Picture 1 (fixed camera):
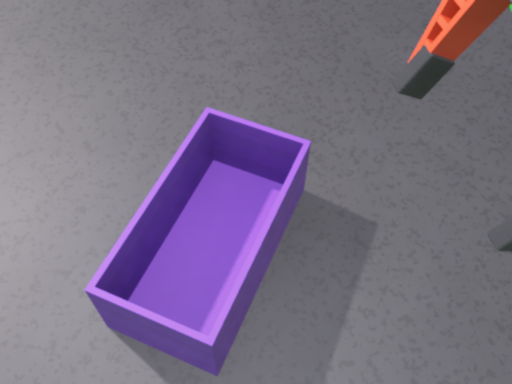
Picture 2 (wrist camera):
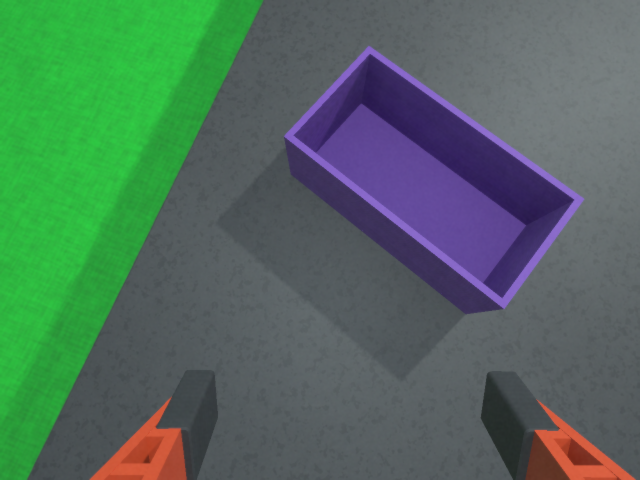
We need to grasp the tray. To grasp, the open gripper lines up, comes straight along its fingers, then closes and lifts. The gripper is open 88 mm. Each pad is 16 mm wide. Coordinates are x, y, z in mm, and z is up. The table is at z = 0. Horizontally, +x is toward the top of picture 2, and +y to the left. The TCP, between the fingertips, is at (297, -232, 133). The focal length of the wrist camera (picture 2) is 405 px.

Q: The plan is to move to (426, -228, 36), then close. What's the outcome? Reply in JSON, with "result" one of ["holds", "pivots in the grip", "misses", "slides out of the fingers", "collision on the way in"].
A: {"result": "holds"}

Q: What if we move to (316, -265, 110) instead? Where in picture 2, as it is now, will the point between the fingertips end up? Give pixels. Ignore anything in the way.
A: (429, 336)

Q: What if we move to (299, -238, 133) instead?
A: (369, 387)
